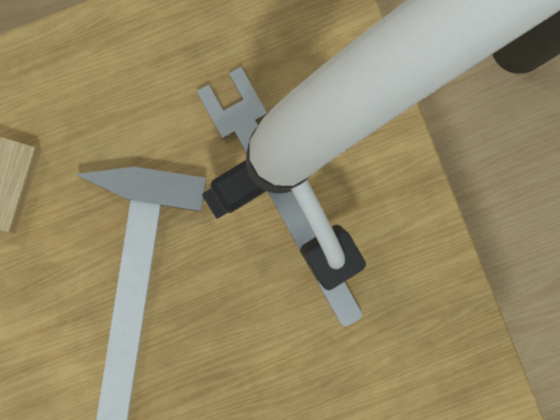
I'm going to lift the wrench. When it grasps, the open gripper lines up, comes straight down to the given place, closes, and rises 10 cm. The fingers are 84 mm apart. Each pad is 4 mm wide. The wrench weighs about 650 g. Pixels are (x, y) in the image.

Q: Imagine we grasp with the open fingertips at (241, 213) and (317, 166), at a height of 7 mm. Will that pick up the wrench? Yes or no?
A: Yes
